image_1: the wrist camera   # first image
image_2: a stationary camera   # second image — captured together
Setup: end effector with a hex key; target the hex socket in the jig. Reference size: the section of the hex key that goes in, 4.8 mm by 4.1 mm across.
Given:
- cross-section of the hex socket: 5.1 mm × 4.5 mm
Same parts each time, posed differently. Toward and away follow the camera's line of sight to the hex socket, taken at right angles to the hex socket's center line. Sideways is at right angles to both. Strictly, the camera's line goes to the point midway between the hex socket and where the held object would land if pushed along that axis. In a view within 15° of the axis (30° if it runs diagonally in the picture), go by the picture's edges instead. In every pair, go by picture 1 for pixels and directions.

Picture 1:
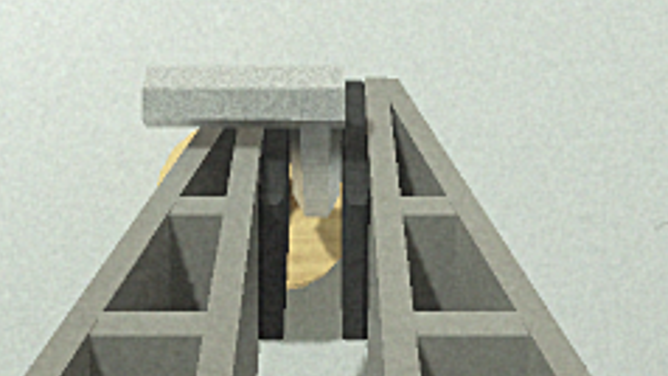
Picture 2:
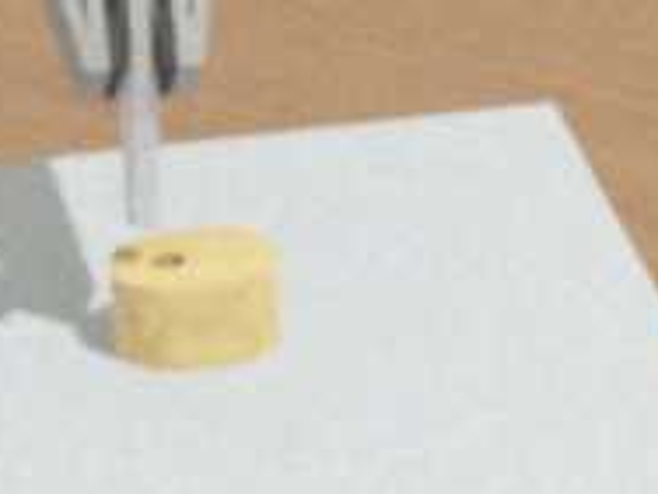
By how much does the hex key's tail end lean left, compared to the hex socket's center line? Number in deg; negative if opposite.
3
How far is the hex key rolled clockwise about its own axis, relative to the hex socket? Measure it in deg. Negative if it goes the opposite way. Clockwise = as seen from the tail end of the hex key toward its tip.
0
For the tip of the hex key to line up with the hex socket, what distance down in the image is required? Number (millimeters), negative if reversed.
-0.2
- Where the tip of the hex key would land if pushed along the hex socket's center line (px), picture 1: x=314, y=202

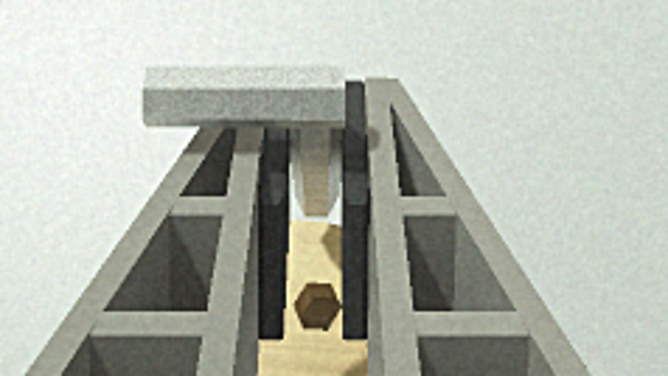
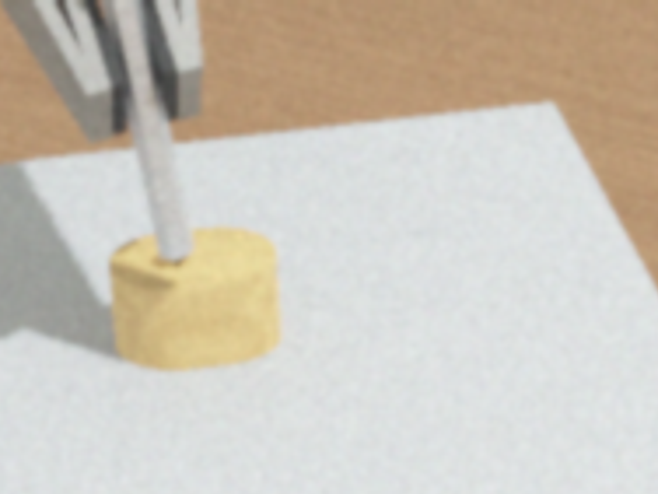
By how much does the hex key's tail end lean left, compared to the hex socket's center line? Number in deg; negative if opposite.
-3
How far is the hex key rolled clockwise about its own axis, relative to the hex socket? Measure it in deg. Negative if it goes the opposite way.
-5
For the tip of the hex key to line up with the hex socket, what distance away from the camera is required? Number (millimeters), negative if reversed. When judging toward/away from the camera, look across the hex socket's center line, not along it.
-8.4
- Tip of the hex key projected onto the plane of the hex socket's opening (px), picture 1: x=322, y=213

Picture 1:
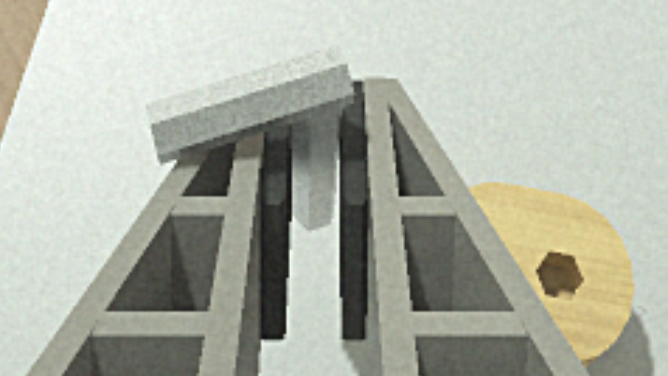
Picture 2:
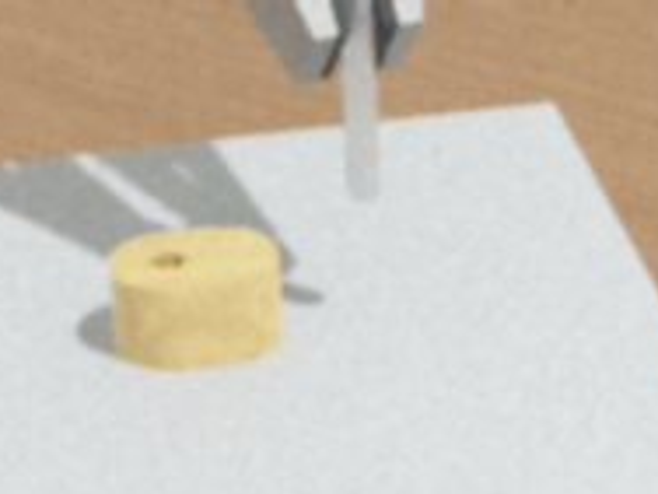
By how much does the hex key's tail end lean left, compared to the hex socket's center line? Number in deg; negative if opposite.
0
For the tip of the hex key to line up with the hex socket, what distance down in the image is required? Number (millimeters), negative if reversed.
5.0
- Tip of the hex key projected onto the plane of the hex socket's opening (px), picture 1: x=313, y=223
